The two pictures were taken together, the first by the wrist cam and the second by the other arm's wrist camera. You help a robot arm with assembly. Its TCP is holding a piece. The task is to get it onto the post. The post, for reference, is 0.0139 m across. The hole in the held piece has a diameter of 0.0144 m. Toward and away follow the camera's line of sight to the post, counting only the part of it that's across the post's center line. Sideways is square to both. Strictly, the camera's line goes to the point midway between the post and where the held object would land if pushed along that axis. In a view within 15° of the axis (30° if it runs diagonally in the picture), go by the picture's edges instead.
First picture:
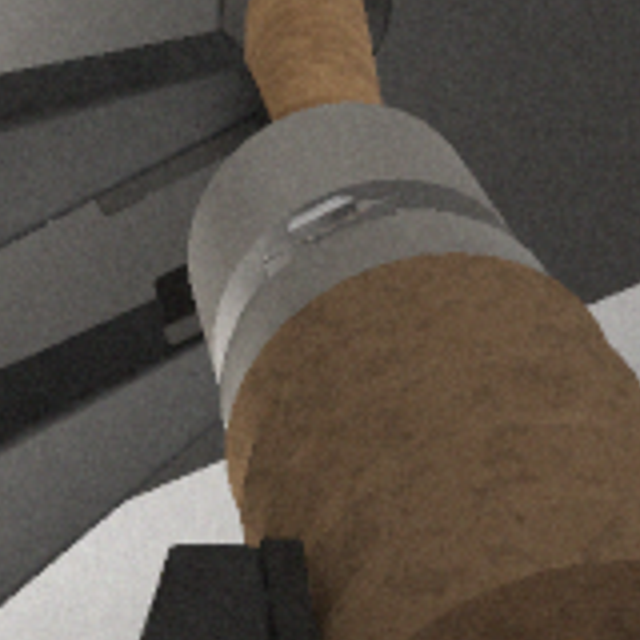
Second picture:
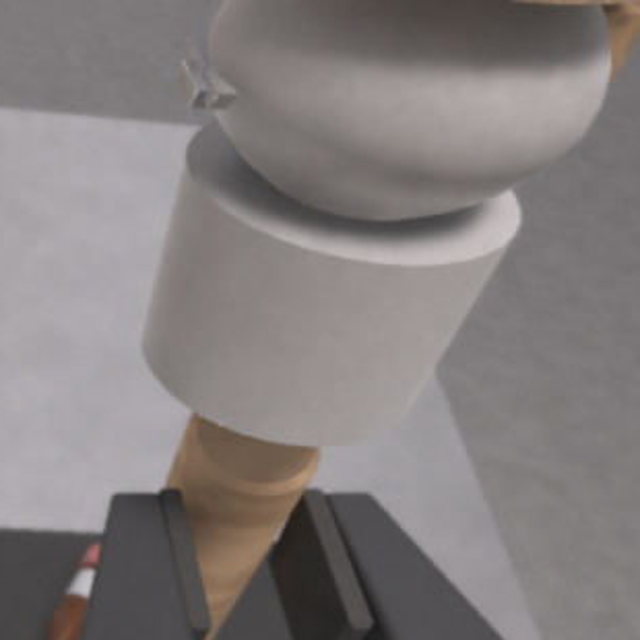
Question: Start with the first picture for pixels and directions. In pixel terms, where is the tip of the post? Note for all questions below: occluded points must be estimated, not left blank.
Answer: (323, 211)

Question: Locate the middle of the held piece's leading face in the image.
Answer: (330, 243)

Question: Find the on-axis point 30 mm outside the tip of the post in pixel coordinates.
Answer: (338, 369)

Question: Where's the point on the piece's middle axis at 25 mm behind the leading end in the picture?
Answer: (393, 378)

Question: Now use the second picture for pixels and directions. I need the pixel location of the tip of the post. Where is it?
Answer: (255, 436)

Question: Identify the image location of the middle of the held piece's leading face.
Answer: (272, 356)

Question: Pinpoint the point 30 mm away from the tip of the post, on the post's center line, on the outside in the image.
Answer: (381, 177)

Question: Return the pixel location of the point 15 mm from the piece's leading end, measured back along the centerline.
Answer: (336, 204)

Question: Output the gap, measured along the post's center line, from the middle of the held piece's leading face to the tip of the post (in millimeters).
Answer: 10.8 mm

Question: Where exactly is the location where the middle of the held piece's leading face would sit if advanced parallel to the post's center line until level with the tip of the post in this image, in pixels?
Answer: (239, 430)

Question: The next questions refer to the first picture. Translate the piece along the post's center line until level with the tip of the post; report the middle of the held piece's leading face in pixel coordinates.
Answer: (325, 193)

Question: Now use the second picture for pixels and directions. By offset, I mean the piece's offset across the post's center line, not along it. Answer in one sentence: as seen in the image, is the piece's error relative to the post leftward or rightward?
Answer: Its error is leftward.

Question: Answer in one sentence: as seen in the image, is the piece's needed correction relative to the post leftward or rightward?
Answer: Its needed correction is rightward.

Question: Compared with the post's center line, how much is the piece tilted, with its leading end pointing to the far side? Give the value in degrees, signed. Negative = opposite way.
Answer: -8

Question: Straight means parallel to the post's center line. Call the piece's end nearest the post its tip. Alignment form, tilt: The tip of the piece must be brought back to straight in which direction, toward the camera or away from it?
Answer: The tip must be brought back 8° away from the camera.
